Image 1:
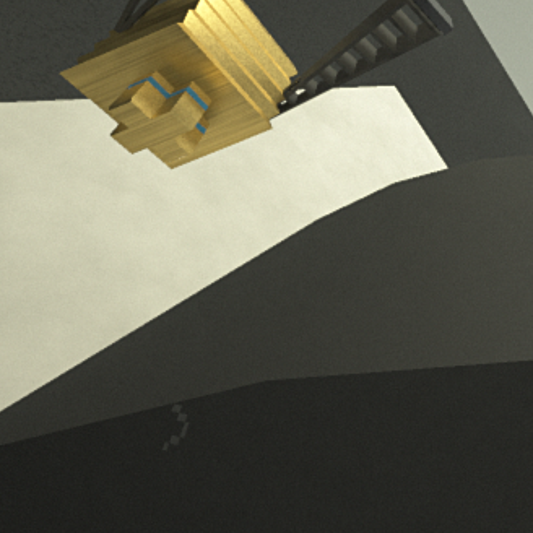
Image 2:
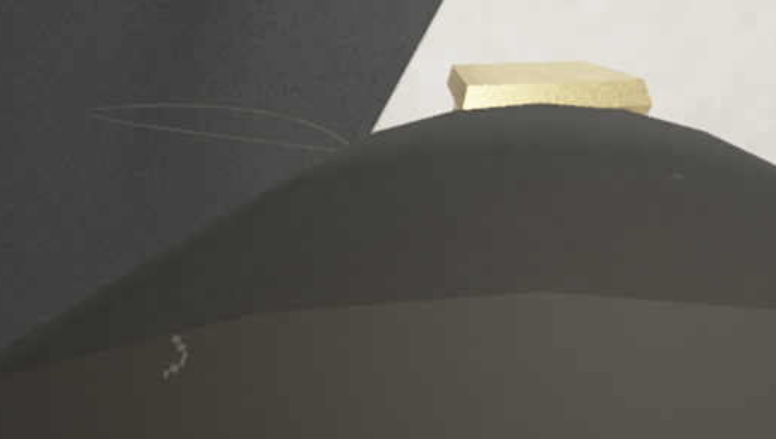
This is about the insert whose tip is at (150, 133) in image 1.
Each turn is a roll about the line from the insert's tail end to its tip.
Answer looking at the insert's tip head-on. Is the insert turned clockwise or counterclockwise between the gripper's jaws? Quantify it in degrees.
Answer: Clockwise, 15°
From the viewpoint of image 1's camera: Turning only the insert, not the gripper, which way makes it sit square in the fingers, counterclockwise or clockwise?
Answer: Counterclockwise
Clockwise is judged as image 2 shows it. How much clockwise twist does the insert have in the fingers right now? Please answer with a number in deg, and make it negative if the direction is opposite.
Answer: -15
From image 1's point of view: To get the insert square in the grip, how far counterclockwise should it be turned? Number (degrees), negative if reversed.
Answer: 15
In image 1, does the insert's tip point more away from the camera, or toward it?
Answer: Toward
